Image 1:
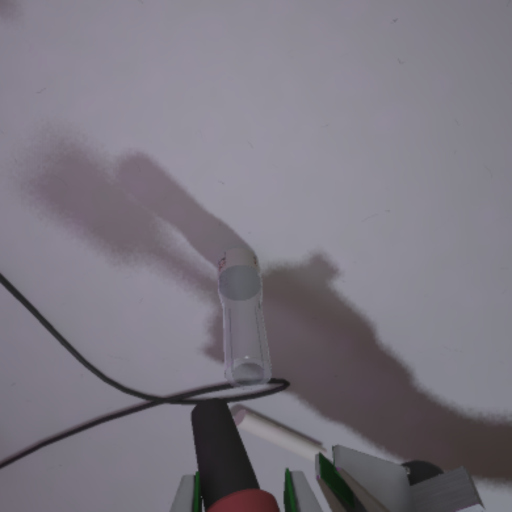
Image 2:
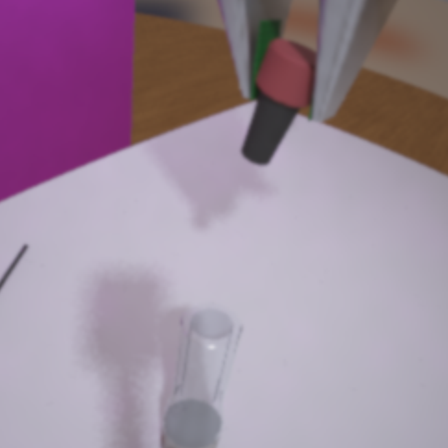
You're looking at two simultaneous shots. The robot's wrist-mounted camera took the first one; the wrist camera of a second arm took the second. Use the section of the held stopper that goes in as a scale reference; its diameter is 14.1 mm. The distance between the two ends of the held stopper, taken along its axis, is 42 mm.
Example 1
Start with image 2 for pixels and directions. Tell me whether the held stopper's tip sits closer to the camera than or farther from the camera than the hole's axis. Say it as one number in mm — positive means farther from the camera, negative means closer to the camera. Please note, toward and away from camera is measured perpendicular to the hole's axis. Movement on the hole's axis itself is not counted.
41.0

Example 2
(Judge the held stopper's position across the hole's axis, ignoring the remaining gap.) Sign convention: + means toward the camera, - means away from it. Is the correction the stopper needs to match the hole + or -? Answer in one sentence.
The correction is +.

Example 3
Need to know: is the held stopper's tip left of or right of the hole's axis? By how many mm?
right, 4.8 mm

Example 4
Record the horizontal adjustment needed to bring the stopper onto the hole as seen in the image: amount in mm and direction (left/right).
4.8 mm left

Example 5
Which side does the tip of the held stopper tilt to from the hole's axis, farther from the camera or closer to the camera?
farther

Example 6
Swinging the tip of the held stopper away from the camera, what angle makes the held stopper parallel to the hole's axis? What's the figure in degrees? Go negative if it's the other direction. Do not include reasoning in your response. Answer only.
-7
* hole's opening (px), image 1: [248, 374]
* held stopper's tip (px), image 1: [209, 411]
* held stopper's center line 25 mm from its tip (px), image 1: [234, 505]
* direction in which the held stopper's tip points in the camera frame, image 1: [-0.27, -0.42, 0.87]
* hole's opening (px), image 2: [211, 323]
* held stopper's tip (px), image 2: [255, 155]
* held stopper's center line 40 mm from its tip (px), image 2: [298, 56]
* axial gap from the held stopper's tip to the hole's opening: 44.2 mm
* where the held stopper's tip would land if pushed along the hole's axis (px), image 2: [238, 254]
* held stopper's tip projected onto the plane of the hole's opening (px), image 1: [210, 308]
